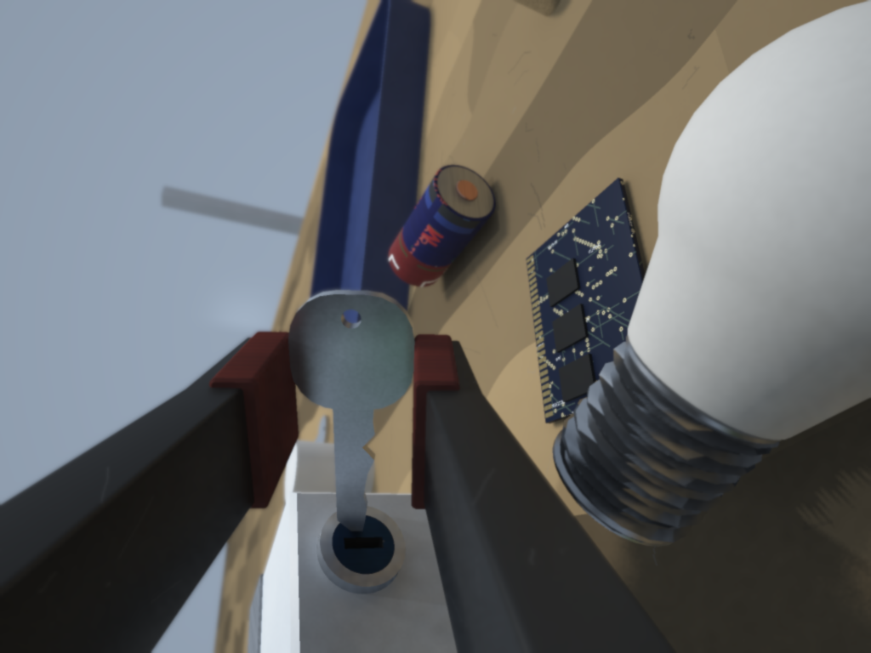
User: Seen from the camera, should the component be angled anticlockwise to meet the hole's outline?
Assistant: Yes
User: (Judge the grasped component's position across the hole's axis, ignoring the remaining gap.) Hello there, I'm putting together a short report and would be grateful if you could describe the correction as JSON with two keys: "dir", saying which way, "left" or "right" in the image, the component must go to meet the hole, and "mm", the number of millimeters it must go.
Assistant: {"dir": "right", "mm": 3}
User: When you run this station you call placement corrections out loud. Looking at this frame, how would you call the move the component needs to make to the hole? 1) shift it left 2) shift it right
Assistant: 2
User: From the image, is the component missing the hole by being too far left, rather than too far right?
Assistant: Yes
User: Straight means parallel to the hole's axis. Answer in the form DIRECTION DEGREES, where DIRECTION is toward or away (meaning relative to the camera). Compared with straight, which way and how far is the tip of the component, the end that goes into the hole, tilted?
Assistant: toward 10
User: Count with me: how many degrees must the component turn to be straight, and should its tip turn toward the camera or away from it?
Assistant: 10 degrees, away from the camera.
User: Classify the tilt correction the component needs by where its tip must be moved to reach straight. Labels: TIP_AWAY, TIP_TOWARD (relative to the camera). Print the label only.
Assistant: TIP_AWAY
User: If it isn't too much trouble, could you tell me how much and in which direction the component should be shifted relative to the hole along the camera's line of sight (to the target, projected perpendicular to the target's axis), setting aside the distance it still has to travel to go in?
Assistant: 2 mm toward the camera
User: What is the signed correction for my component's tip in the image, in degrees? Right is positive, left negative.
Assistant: -21°
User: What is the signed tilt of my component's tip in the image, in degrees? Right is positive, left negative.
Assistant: 21°
